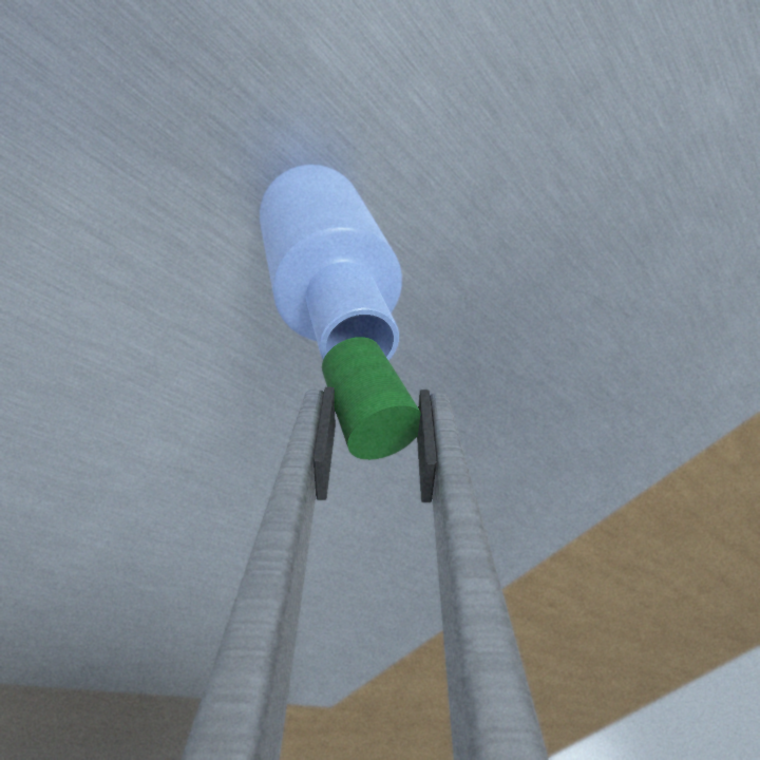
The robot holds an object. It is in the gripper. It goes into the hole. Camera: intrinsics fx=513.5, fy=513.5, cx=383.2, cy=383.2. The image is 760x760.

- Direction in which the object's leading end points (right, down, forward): [-0.36, -0.70, 0.62]
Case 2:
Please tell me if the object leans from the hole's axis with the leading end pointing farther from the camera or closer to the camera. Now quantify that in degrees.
8.8 degrees closer
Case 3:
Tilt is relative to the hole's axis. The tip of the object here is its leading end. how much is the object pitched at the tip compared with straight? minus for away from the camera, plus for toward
+8.8°
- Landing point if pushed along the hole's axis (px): x=348, y=352
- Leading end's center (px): x=351, y=361
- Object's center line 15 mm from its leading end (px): x=370, y=400
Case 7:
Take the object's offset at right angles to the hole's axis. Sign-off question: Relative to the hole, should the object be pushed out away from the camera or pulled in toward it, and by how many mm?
In toward the camera, 1.2 mm
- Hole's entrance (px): x=360, y=344
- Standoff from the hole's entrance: 4.3 mm
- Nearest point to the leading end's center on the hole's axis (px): x=363, y=353
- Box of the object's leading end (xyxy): [321, 337, 381, 383]
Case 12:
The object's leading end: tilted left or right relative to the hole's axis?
Left
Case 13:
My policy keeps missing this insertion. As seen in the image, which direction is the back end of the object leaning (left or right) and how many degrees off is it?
Right, 4.5 degrees
